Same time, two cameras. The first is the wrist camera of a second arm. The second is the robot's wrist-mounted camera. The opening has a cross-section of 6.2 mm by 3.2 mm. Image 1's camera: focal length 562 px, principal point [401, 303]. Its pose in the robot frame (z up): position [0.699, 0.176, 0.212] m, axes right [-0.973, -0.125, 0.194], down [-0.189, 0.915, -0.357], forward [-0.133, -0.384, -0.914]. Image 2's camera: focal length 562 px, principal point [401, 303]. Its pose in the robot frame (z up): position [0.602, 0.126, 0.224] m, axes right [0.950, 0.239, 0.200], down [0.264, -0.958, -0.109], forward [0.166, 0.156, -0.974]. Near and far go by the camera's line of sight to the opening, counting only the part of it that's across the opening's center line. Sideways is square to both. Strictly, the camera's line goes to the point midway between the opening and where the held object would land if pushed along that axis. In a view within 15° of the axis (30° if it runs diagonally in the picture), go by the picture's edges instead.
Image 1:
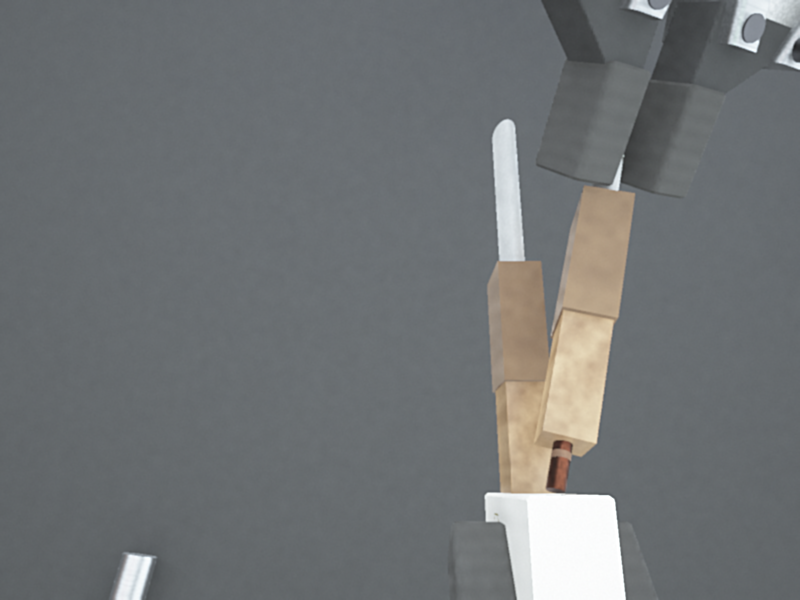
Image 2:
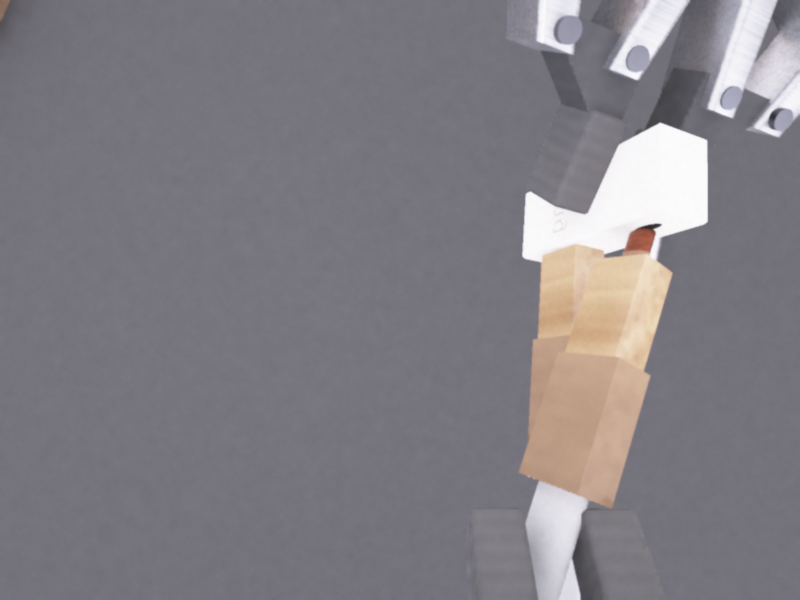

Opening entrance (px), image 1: [558, 495]
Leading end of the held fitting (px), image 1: [555, 490]
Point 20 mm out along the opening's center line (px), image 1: [547, 361]
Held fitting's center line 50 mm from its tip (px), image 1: [600, 212]
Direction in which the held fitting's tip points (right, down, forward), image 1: [-0.27, 0.89, -0.37]
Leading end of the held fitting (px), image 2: [642, 232]
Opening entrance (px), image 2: [648, 227]
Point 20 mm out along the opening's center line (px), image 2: [646, 332]
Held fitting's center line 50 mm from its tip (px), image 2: [563, 489]
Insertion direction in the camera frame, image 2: [0.09, -0.98, 0.19]
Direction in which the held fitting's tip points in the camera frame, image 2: [0.36, -0.91, 0.21]
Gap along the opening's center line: 0.06 cm
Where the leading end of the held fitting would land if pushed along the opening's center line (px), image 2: [642, 229]
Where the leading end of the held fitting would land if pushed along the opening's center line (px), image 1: [555, 495]

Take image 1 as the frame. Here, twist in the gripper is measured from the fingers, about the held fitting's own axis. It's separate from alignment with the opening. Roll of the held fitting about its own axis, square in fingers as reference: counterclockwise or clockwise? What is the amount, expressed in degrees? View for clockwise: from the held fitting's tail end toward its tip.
Clockwise, 32°

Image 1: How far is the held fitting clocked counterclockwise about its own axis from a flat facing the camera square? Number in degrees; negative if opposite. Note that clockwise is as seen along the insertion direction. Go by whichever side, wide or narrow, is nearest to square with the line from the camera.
7

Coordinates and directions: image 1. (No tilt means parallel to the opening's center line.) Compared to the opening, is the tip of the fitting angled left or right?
Left.

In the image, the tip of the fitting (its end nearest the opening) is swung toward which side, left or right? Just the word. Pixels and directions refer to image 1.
left

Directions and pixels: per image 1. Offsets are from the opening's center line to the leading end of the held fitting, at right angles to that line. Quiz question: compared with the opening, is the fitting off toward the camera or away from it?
Away from it

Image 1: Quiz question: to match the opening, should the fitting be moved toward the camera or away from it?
Toward it

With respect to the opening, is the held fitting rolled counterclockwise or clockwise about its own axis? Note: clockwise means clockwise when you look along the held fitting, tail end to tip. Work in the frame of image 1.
Clockwise

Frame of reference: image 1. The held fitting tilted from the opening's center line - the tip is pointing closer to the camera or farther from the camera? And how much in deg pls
Closer, 8°

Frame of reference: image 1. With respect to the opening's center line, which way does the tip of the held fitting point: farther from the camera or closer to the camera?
Closer
